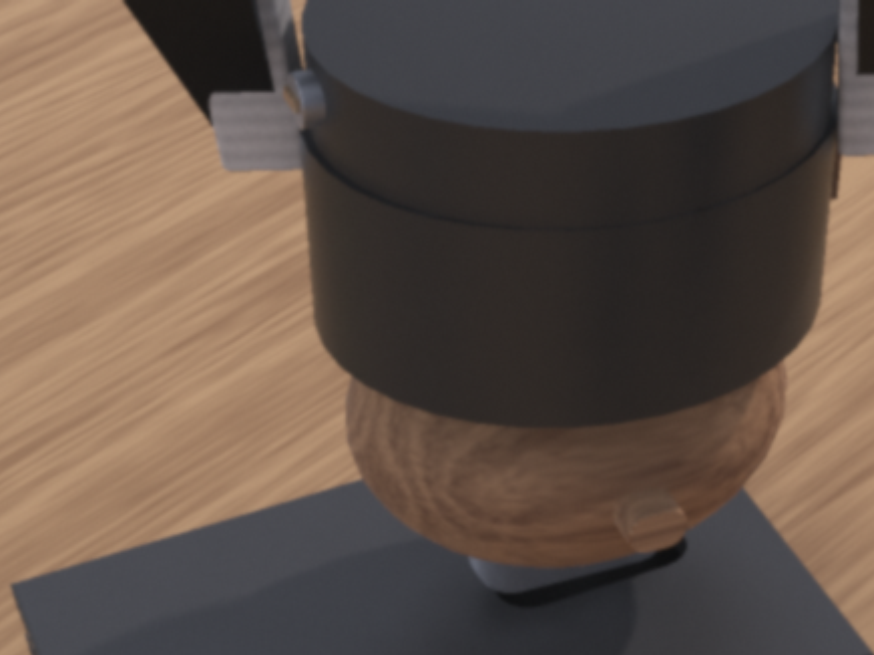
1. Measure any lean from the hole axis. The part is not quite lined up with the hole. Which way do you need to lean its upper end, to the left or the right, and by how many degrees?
To the left, 4°
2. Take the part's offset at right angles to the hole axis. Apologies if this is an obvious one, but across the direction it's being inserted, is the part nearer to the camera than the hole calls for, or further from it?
nearer
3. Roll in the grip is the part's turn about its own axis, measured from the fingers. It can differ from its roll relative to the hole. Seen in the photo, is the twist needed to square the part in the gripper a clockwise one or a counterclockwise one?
It's a clockwise twist.
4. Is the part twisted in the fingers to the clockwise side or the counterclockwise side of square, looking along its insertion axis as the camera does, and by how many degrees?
the counterclockwise side, 27 degrees
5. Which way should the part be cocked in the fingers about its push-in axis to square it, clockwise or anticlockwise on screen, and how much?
clockwise, 27°
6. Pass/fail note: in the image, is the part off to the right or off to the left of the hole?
Off to the left
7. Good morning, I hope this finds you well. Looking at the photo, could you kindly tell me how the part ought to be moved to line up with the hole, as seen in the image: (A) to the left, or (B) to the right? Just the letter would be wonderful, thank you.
B
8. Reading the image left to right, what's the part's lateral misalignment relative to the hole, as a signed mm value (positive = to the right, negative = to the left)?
-2.6 mm
